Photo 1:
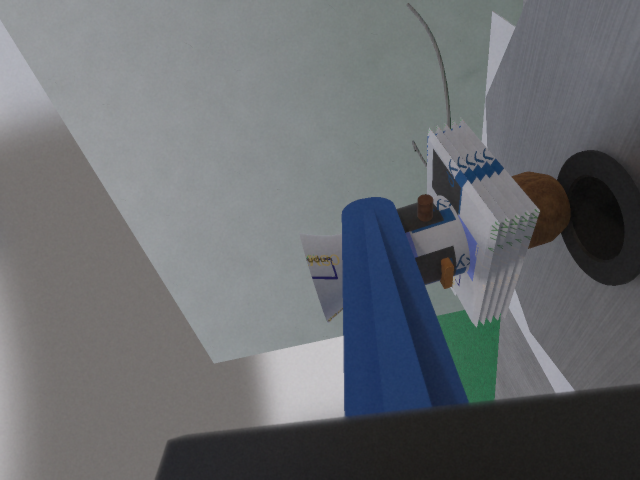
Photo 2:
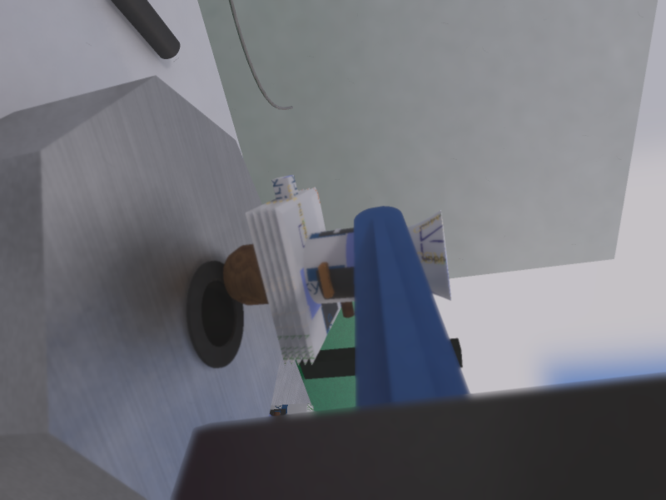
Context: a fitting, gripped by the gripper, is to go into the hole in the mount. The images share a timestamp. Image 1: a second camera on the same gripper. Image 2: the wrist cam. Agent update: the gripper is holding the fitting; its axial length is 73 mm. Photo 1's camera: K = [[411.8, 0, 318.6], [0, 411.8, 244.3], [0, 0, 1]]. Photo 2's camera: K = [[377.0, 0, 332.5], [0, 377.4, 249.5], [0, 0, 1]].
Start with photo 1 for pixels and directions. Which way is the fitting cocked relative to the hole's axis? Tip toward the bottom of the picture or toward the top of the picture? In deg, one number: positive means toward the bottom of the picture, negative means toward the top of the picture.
-5

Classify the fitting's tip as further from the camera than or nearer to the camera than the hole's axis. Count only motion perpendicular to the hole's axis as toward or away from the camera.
Further

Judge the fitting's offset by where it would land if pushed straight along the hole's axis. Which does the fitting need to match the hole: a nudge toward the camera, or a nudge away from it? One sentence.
It needs a nudge toward the camera.
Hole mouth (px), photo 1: [592, 219]
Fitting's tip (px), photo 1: [550, 202]
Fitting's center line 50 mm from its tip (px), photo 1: [389, 253]
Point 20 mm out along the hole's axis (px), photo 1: [515, 236]
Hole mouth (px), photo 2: [220, 312]
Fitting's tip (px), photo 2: [237, 276]
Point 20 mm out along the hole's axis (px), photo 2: [276, 306]
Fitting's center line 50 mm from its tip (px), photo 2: [371, 262]
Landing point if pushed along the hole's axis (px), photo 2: [231, 276]
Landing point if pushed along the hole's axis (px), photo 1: [557, 200]
